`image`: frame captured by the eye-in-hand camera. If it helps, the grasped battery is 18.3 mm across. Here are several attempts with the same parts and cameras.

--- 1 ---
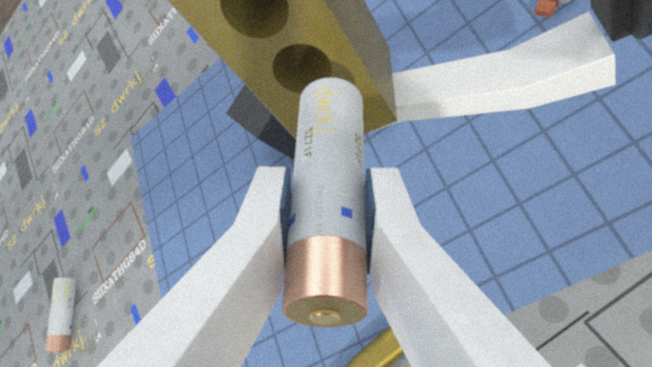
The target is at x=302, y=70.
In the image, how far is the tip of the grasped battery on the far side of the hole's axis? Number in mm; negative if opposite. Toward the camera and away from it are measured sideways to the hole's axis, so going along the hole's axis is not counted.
-2.9
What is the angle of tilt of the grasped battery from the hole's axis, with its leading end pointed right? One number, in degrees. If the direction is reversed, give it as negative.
1.2
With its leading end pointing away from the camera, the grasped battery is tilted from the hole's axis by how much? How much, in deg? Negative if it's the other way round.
0.3
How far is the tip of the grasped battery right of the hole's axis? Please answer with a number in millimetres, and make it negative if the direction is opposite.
9.2
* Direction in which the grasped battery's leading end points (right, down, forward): [0.02, -0.84, 0.53]

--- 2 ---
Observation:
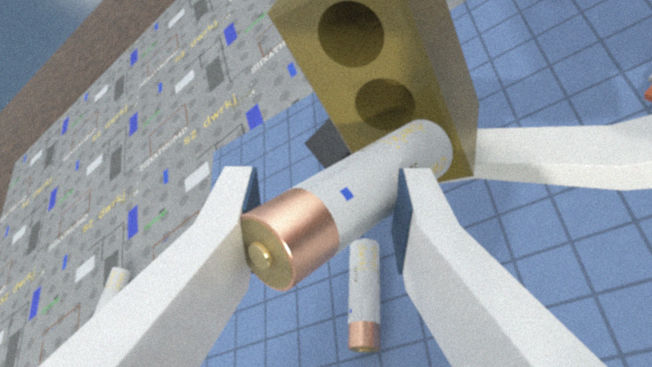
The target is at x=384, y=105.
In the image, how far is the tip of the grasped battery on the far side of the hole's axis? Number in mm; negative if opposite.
4.2
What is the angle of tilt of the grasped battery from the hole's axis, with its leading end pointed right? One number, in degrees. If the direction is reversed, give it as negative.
27.2
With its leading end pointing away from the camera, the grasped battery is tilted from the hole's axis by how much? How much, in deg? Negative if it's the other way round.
11.2
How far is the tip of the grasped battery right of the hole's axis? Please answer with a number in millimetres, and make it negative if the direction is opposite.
15.1
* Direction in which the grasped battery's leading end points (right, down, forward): [0.65, -0.45, 0.62]
